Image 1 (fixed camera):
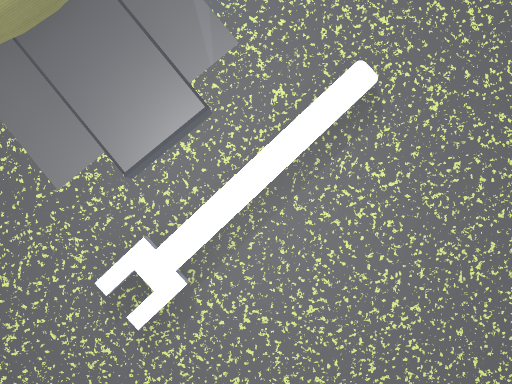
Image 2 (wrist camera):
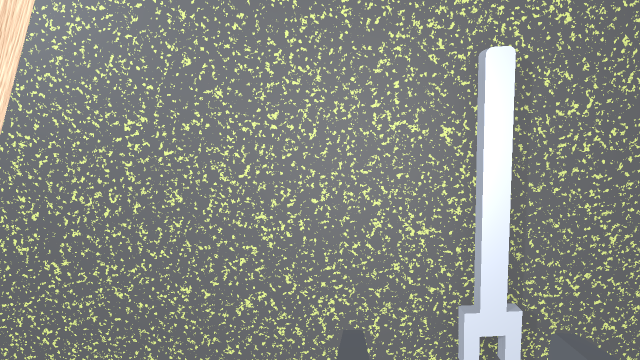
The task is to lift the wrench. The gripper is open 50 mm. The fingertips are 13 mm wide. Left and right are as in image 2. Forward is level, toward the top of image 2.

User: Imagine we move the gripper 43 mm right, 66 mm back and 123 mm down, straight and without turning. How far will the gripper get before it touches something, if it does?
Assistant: About 128 mm
